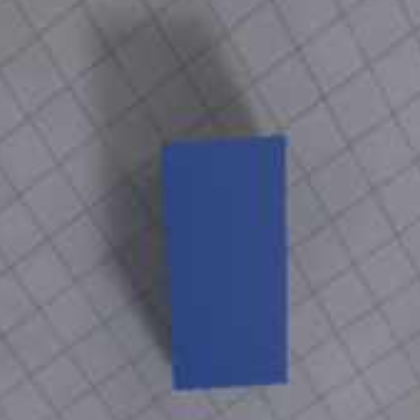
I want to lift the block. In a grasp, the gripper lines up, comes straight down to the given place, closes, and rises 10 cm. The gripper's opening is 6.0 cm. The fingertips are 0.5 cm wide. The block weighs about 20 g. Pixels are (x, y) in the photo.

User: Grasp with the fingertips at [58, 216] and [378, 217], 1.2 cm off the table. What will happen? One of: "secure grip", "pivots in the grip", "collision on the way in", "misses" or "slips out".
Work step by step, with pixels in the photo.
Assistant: Way in: clear.
The fingers overlap it by 1.3 cm from their tips.
Width at the pads: 2.1 cm
Once gripped, the pads press on it head-on.
Weight: about 20 g
Center of mass: [221, 266], 0.9 cm horizontally from the middle of where it's gripped
The pads can hold that.
Answer: secure grip
